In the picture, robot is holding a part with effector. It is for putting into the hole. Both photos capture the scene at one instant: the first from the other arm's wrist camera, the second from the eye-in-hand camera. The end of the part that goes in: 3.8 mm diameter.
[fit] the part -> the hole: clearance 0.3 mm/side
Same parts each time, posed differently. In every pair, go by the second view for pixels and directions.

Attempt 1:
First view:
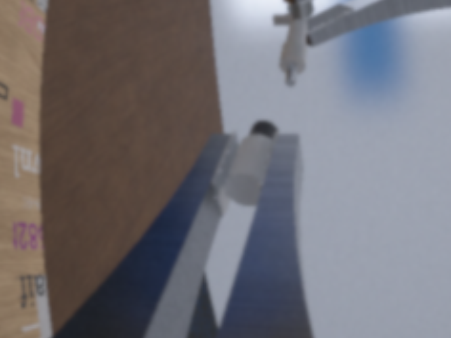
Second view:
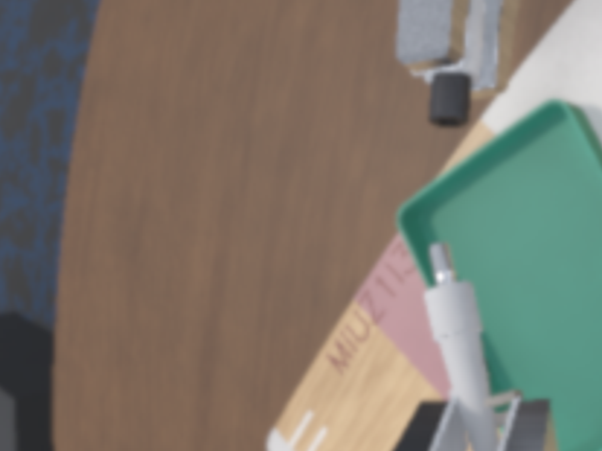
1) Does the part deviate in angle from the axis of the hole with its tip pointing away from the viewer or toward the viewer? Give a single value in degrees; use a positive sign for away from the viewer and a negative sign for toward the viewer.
5
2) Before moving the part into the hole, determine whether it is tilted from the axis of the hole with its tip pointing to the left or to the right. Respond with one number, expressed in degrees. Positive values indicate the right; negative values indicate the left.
-14

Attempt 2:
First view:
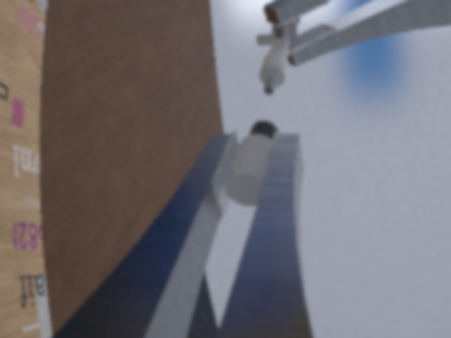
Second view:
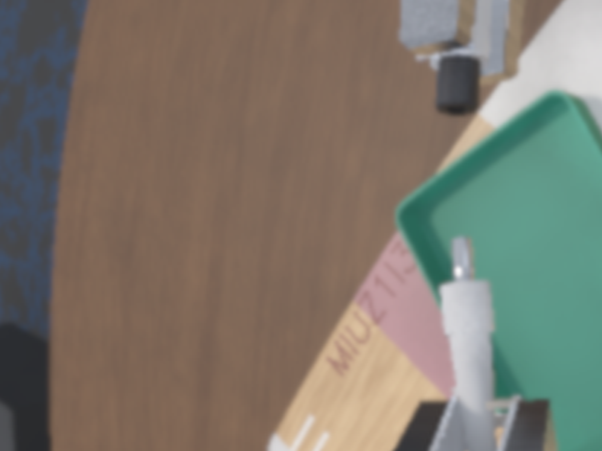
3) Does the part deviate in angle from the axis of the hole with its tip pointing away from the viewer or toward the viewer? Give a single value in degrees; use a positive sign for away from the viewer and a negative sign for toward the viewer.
0
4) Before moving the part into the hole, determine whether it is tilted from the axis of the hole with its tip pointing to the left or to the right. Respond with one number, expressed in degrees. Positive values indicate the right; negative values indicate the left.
-5

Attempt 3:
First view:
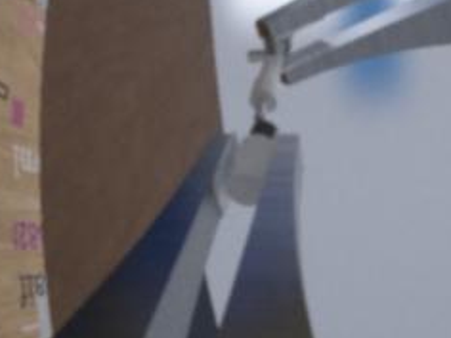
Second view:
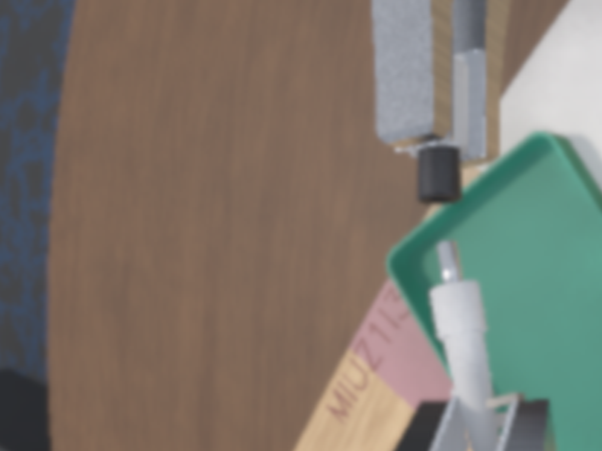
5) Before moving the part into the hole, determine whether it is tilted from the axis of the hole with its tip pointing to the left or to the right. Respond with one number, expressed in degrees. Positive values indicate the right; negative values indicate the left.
-7

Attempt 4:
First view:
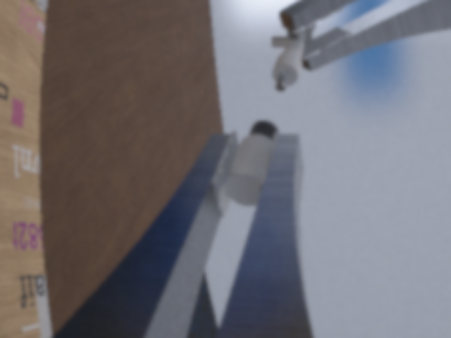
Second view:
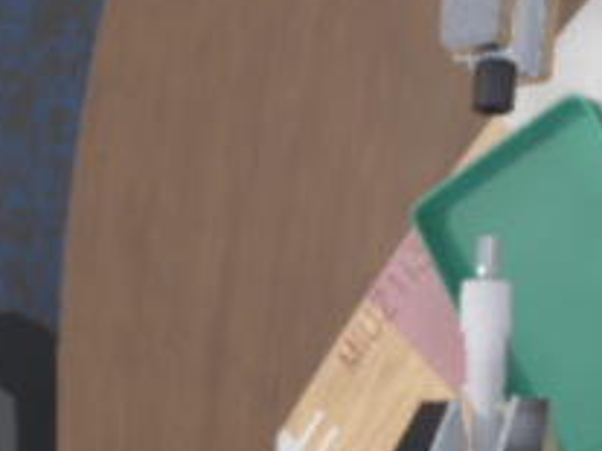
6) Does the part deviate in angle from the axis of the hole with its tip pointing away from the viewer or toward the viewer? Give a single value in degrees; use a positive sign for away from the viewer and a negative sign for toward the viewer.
0
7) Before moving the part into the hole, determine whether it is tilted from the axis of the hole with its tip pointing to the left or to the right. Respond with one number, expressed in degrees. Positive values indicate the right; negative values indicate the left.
0
